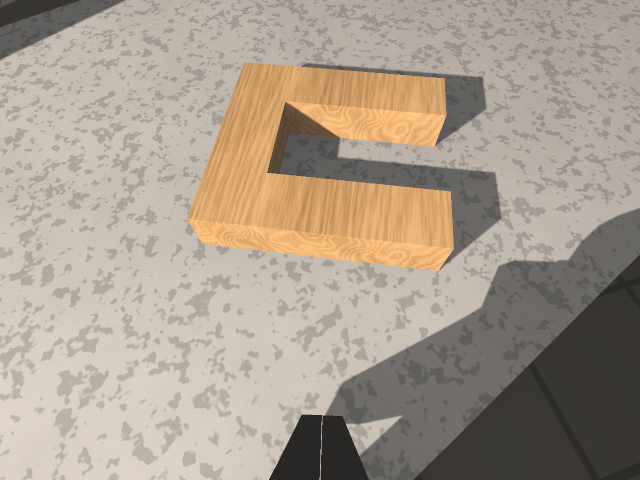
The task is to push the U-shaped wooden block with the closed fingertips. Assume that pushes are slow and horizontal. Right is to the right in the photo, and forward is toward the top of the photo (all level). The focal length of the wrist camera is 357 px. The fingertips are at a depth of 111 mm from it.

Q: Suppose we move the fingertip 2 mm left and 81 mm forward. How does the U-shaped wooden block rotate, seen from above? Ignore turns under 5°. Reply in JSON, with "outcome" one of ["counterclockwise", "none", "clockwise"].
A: {"outcome": "none"}
